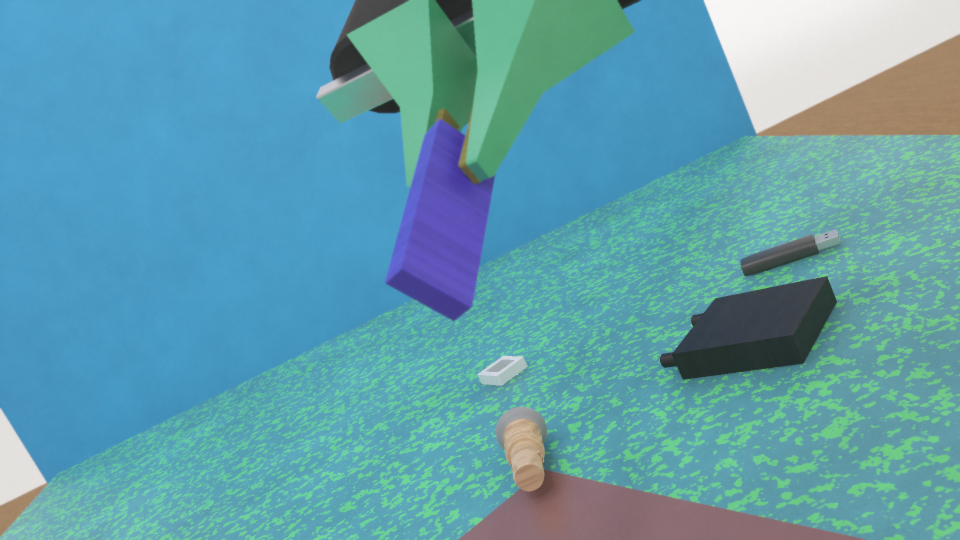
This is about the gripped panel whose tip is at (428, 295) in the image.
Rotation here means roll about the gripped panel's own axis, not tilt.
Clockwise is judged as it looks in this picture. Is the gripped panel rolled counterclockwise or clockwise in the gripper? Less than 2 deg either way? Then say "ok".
Counterclockwise
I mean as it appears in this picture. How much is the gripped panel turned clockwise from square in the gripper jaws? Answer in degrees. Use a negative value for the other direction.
-20.5
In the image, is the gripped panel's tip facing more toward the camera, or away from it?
Toward
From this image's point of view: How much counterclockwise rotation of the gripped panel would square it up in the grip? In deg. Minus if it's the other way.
-20.5
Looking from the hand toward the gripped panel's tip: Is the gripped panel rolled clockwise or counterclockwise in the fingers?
Clockwise
